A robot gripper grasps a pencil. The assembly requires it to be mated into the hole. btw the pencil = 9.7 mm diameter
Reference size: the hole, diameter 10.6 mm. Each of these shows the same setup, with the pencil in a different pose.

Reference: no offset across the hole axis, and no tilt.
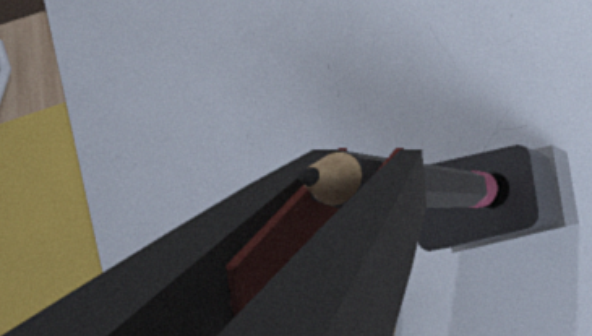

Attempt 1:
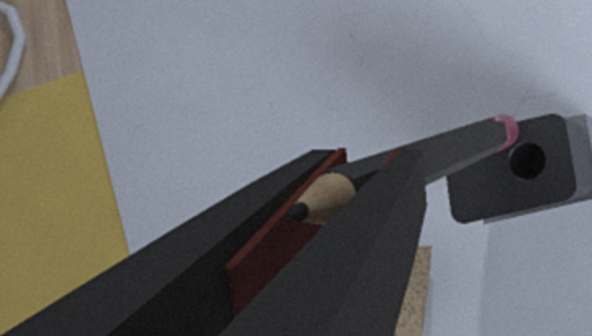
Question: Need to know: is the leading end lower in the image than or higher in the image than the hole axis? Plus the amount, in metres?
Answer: 0.0086 m higher
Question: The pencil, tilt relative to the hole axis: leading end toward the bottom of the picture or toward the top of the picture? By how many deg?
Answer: 9° up
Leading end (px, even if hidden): [503, 130]

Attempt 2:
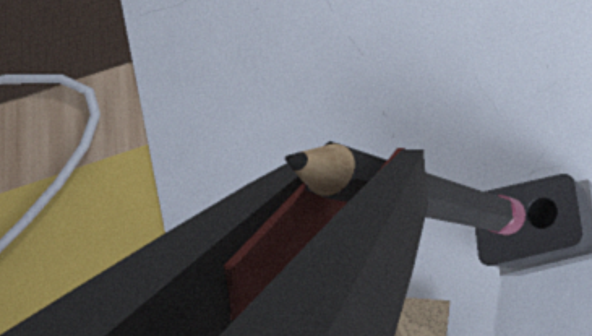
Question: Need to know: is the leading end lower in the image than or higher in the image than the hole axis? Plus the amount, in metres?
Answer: 0.0053 m lower
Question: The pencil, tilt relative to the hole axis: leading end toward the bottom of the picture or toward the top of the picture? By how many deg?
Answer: 0°
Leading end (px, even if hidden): [509, 216]

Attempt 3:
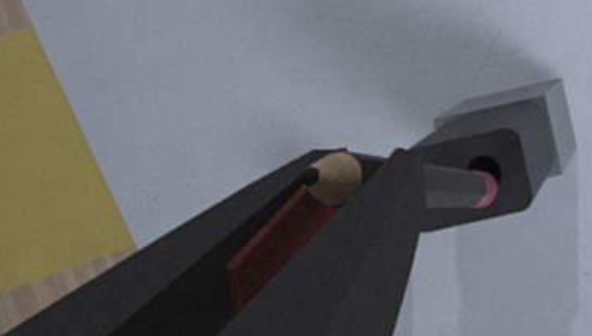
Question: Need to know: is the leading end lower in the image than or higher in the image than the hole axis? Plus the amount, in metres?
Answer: 0.0031 m lower
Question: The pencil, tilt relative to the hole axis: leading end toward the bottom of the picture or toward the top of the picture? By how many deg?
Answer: 18° down
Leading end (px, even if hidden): [481, 189]

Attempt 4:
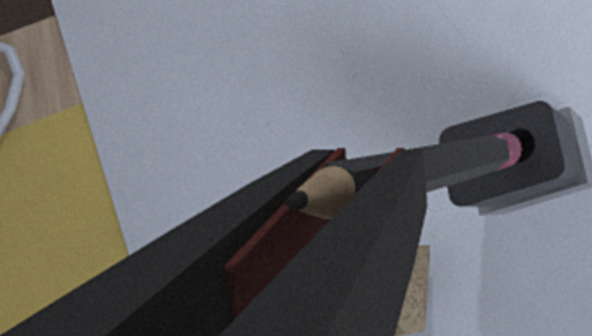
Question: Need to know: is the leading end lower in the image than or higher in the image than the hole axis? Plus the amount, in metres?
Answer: 0.0025 m lower
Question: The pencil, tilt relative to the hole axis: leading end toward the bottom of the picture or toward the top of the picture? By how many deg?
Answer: 8° up
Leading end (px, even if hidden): [505, 149]

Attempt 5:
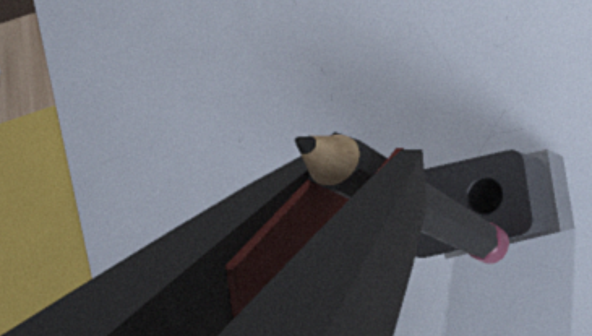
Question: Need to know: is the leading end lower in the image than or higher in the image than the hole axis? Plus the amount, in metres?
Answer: 0.0134 m lower
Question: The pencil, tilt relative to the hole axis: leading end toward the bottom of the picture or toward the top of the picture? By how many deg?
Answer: 11° down
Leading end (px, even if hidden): [492, 245]

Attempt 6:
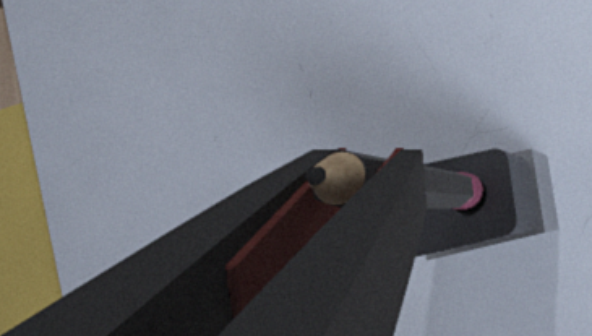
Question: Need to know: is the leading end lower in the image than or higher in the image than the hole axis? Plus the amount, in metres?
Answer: 0.0014 m higher
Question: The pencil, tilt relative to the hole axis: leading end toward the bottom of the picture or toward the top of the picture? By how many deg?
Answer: 0°
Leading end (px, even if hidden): [466, 190]

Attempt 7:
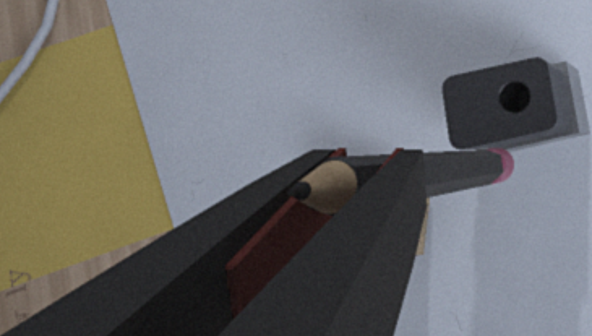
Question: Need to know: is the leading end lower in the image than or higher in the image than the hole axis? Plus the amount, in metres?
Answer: 0.0214 m lower
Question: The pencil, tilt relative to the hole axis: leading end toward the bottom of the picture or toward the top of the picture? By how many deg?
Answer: 0°
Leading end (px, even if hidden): [498, 165]
